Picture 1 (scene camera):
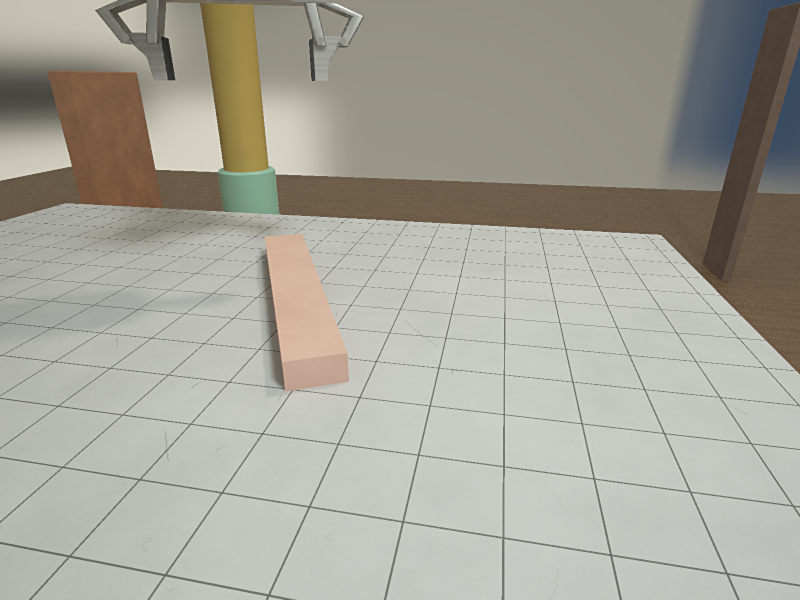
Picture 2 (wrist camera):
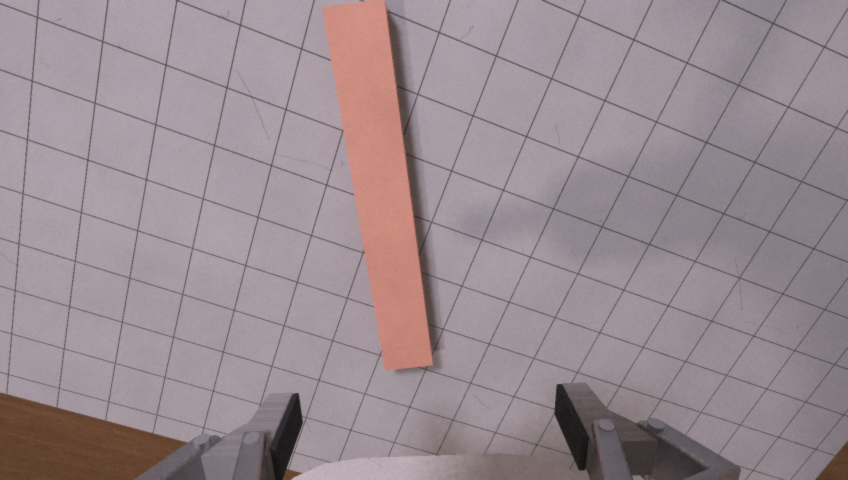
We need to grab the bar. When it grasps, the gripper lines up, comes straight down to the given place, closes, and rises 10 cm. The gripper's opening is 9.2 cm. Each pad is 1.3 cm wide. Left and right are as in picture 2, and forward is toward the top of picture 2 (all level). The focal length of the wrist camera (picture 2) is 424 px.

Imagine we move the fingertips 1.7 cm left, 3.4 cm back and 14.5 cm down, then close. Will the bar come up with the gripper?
Yes.

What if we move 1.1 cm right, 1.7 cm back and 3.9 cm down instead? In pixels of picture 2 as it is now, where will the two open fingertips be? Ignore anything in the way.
(351, 380) and (549, 373)

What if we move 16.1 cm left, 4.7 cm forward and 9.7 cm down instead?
(40, 214) and (211, 209)

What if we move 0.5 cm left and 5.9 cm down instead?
(322, 325) and (508, 319)

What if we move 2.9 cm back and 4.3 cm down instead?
(330, 396) and (521, 390)

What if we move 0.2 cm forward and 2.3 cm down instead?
(315, 364) and (538, 356)

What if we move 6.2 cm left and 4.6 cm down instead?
(192, 340) and (390, 333)

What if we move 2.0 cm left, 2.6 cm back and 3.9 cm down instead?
(286, 397) and (482, 390)
